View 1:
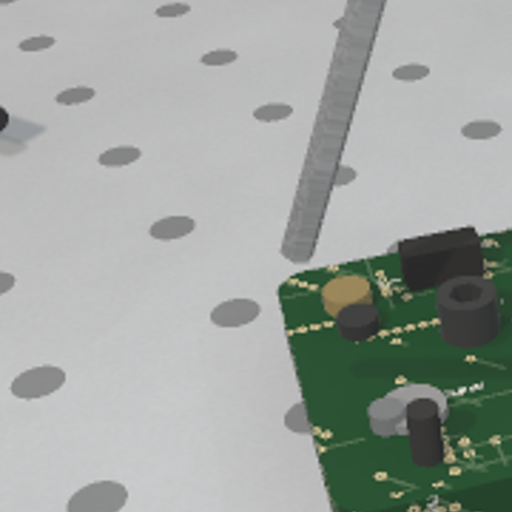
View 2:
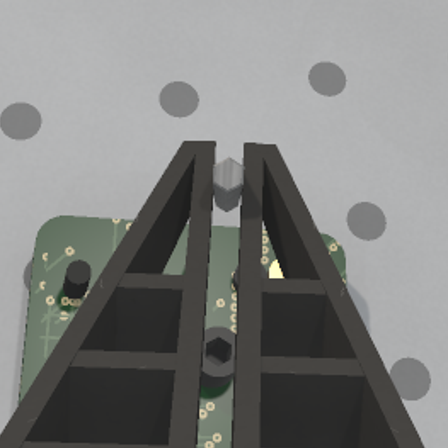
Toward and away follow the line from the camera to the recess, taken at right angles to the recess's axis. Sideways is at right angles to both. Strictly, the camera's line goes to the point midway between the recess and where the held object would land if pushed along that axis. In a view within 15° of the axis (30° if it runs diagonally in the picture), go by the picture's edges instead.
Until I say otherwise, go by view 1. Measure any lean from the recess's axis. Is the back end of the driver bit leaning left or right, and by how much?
Right, 21°
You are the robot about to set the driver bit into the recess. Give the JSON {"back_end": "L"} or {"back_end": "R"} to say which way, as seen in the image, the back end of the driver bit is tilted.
{"back_end": "R"}
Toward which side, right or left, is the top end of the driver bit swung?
right
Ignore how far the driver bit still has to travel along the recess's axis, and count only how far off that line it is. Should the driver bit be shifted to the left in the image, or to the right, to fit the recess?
It should be shifted to the right.
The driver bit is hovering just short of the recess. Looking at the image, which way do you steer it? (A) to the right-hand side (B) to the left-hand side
A
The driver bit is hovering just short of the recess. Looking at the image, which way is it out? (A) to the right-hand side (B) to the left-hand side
B
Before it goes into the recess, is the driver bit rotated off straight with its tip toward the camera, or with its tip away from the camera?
It's rotated with its tip away from the camera.
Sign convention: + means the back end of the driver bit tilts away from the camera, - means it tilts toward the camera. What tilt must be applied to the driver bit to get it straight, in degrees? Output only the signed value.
+6
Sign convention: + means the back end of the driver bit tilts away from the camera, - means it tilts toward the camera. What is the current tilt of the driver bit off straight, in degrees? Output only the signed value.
-6
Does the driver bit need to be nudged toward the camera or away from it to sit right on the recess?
Away from it
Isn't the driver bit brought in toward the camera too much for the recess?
Yes
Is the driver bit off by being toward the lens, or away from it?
Toward the lens, 3.0 mm.
